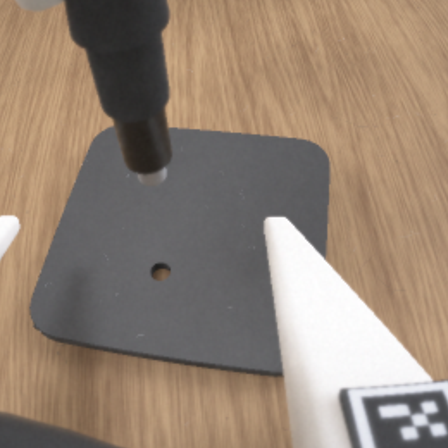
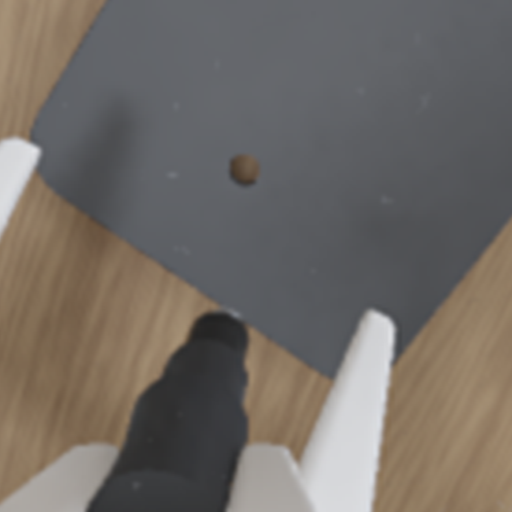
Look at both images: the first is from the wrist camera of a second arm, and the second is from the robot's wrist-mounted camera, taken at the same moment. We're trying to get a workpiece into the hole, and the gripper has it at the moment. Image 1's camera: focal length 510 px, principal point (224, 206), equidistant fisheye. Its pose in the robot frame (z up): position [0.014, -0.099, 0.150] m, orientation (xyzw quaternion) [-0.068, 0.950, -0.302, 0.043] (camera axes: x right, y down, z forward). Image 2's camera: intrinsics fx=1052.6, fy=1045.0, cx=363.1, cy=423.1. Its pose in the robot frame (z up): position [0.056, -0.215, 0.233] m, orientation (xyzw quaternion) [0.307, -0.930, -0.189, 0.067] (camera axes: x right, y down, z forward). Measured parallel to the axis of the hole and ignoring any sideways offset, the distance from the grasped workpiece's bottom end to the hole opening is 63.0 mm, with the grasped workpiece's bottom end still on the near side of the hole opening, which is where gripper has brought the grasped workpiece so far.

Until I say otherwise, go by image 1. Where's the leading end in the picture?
(152, 175)
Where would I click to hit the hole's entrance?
(160, 271)
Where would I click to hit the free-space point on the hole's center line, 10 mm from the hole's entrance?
(155, 256)
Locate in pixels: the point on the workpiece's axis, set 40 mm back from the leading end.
(117, 13)
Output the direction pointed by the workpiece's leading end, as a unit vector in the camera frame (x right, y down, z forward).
[0.02, 0.55, 0.83]
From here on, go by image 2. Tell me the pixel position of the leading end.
(223, 324)
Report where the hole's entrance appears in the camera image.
(244, 170)
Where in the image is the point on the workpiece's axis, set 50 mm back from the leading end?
(176, 468)
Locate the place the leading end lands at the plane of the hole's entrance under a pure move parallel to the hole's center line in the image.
(256, 236)
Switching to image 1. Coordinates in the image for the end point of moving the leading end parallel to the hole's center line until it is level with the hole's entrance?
(184, 304)
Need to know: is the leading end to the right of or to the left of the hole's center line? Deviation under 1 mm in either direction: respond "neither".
Right
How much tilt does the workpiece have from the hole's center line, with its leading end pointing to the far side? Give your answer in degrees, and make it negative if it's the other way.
+2
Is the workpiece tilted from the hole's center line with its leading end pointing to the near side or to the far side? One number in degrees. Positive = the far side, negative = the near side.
+2
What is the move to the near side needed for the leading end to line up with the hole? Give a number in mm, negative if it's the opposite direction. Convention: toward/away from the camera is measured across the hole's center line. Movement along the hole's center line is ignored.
-13.6
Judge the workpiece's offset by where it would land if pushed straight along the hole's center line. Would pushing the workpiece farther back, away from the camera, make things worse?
No
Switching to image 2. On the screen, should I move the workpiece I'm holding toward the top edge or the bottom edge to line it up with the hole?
top
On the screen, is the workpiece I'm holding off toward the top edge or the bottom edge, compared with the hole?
bottom
